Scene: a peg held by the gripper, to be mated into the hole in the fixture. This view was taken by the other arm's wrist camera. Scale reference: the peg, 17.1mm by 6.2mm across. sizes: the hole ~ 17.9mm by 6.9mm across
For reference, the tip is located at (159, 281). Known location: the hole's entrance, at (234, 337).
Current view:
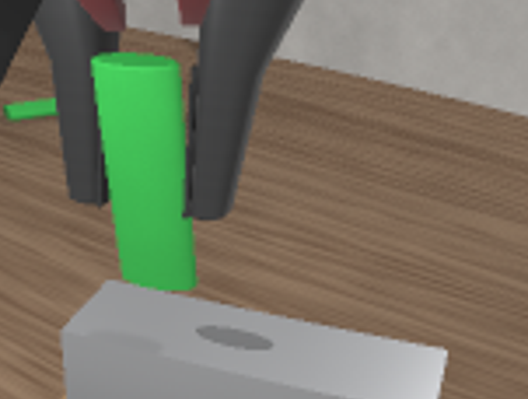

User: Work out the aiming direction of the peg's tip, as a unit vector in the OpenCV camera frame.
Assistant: [0.04, 0.80, 0.60]

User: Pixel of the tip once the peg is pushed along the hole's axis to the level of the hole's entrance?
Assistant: (159, 319)

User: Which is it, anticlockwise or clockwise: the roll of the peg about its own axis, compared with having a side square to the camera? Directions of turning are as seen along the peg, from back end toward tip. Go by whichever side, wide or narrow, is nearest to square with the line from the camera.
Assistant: Clockwise

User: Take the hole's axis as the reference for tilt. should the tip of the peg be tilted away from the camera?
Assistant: no

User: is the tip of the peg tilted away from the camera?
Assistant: yes

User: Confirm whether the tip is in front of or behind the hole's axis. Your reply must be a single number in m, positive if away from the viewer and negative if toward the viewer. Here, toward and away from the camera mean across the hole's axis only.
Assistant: 0.0069

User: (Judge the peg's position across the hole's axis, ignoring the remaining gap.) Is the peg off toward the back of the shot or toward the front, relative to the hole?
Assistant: Toward the back

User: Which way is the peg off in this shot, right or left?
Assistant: It's off to the left.

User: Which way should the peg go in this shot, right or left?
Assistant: It should go right.
